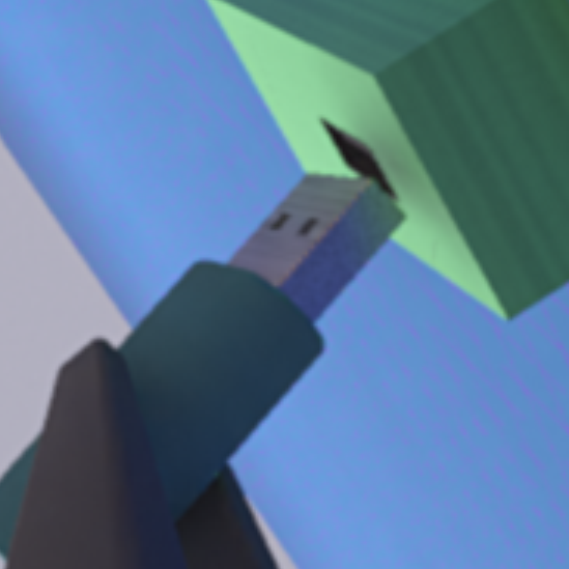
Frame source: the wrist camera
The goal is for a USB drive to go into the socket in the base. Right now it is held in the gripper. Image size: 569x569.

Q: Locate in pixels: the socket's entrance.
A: (357, 157)

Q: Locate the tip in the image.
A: (357, 192)

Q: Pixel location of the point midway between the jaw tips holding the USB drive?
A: (145, 413)

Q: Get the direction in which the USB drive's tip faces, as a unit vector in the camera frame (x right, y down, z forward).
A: [0.68, -0.71, 0.21]

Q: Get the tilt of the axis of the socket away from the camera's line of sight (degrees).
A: 80°

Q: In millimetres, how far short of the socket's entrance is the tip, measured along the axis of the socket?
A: 2.9 mm

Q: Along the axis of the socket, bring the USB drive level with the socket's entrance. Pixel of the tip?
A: (386, 174)

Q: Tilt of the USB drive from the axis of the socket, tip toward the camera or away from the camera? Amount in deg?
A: Away, 7°

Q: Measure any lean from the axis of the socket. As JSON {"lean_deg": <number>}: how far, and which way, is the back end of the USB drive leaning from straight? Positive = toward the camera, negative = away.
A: {"lean_deg": 7}

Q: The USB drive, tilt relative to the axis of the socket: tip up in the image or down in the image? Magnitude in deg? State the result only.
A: Up, 15°

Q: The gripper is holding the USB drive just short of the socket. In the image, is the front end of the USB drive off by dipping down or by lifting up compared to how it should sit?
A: up

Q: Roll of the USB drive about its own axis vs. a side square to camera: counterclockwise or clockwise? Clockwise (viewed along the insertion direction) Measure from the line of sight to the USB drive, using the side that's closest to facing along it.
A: Clockwise

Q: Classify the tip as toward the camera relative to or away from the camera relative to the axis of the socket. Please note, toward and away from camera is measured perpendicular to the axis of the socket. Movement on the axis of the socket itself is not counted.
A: Toward
